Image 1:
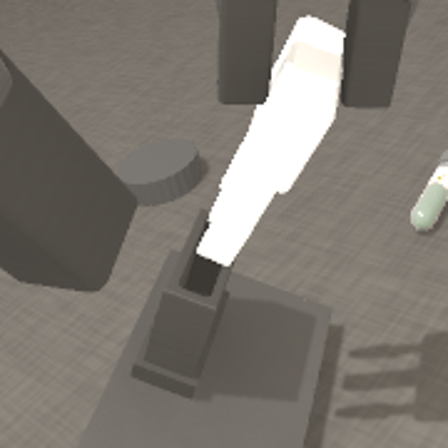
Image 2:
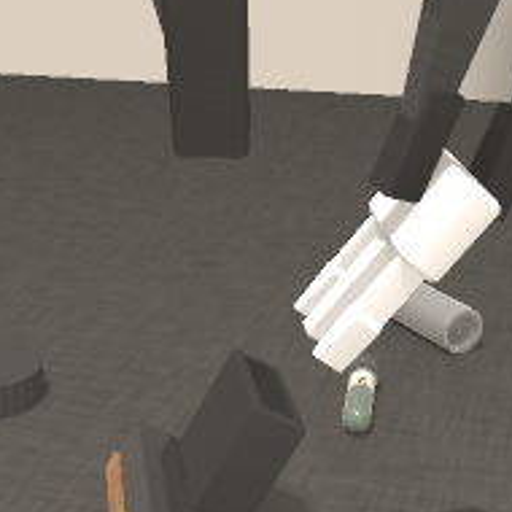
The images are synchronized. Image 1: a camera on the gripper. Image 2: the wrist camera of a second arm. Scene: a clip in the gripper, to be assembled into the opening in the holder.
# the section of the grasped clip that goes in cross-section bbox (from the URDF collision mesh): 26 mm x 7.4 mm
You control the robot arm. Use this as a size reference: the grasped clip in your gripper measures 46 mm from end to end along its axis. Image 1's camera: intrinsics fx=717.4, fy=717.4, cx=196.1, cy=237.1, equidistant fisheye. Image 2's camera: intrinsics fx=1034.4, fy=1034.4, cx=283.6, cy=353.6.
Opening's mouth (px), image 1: [208, 254]
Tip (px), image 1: [225, 221]
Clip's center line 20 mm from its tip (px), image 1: [260, 160]
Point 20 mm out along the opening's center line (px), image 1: [229, 192]
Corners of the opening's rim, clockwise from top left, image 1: [207, 215], [237, 226], [210, 298], [176, 286]
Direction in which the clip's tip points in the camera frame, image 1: [-0.32, 0.59, 0.74]
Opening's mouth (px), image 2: [268, 386]
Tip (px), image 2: [316, 337]
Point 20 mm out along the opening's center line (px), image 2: [314, 311]
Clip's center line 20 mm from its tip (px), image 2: [377, 268]
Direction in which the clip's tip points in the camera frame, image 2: [-0.63, 0.72, 0.29]
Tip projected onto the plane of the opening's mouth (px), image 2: [278, 399]
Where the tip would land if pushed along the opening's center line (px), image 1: [208, 272]

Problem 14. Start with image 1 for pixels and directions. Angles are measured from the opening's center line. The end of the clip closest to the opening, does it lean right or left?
It leans left.

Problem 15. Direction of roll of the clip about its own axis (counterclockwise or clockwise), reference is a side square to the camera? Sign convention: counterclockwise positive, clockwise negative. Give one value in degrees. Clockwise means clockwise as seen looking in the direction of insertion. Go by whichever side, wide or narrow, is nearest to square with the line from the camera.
9

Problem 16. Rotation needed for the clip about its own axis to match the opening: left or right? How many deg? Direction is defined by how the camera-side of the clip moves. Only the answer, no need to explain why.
3 degrees left

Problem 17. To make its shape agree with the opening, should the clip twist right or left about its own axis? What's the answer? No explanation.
Left

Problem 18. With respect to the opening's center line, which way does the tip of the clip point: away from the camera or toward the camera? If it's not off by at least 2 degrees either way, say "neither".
Away

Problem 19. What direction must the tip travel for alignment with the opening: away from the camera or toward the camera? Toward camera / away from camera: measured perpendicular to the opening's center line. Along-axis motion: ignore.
Away

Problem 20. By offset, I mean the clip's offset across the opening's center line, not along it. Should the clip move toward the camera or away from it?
away

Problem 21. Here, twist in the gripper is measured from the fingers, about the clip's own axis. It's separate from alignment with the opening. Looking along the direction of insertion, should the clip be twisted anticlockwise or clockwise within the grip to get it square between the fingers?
anticlockwise

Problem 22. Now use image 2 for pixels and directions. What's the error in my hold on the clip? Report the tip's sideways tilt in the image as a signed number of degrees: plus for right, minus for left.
-9°

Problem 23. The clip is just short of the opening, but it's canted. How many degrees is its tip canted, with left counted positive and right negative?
+9°

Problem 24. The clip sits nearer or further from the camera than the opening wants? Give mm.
Nearer, 4.6 mm.

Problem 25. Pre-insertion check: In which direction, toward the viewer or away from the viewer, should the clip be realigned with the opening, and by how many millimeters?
Away from the viewer, 4.6 mm
